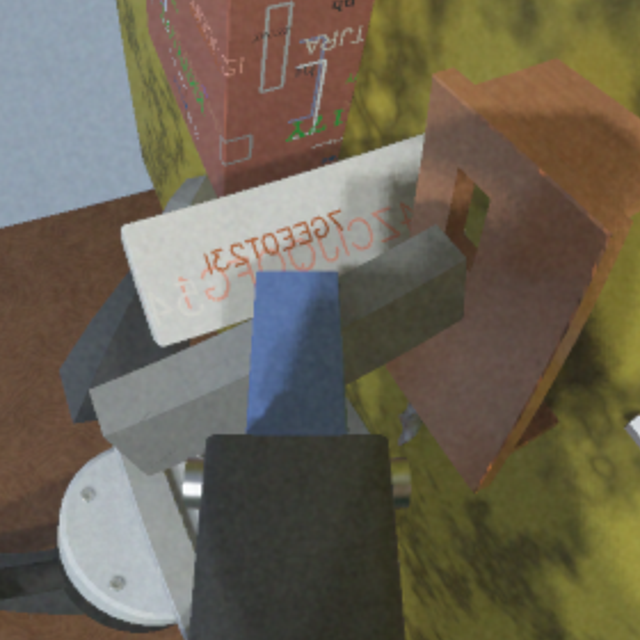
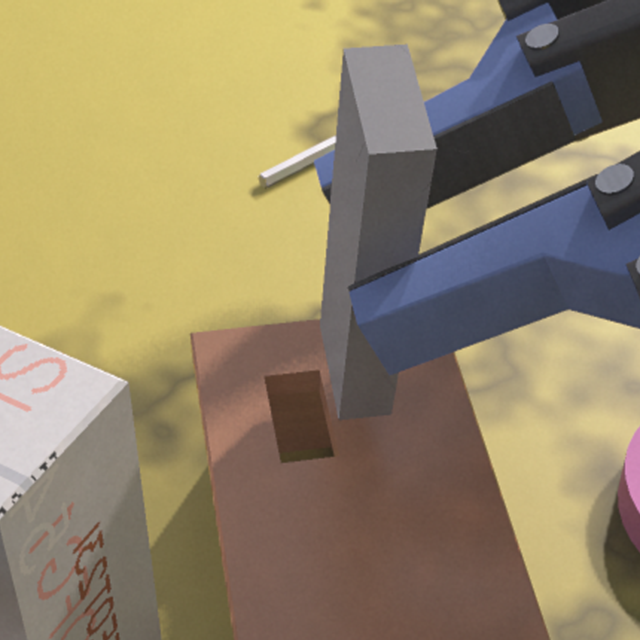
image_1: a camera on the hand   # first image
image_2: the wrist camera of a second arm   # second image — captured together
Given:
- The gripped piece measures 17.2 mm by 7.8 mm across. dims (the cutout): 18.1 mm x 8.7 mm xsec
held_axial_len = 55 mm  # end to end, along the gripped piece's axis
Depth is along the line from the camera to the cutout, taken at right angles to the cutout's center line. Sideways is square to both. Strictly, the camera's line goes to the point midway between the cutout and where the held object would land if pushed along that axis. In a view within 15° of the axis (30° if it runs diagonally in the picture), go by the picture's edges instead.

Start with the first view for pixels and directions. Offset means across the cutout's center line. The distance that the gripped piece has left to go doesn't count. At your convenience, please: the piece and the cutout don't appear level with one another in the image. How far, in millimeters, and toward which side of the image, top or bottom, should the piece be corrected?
Toward the top, 6.8 mm
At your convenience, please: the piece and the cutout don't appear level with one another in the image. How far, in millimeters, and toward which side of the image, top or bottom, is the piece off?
Toward the bottom, 6.8 mm
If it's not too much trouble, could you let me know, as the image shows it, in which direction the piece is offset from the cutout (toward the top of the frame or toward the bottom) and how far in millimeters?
Toward the bottom of the frame, 6.8 mm
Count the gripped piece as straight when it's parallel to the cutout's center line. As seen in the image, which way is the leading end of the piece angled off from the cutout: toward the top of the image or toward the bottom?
top
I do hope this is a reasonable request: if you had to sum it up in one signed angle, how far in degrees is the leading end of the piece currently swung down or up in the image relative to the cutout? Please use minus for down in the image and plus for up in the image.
+6°
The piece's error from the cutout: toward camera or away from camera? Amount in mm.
Toward camera, 4.4 mm.
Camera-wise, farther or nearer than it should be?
Nearer
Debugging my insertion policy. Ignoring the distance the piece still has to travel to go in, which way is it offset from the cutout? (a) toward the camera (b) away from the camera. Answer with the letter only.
a
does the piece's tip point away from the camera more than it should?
no
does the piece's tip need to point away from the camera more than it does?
yes
